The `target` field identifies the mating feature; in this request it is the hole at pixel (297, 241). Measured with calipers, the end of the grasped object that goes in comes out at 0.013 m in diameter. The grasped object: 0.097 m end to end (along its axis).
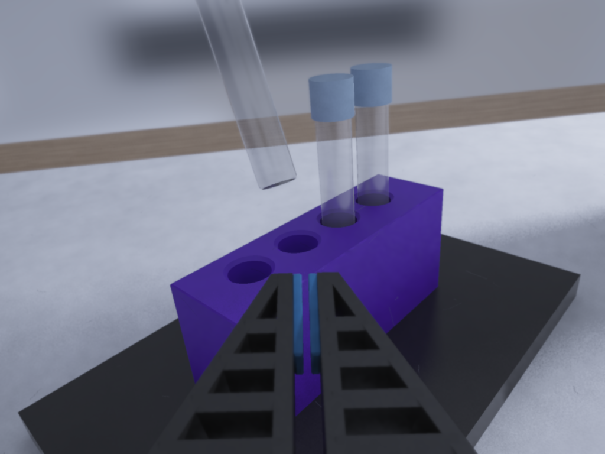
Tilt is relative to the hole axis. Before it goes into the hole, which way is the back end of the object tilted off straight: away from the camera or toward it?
The back end is tilted 16° away from the camera.

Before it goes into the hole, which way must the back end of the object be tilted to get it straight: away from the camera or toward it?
The back end must be tilted 16° toward the camera.

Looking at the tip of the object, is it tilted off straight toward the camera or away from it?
Toward

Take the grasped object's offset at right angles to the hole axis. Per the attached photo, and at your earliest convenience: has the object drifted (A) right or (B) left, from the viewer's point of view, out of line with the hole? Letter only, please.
B

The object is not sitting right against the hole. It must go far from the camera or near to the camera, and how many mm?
Far from the camera, by 9 mm.

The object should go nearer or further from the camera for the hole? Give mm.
Further, 9 mm.

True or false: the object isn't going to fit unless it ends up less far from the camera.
False

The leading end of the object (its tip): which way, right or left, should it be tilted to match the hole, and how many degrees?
Left, 12°

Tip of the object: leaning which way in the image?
Right

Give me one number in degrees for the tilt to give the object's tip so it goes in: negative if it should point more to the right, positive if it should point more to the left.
+12°
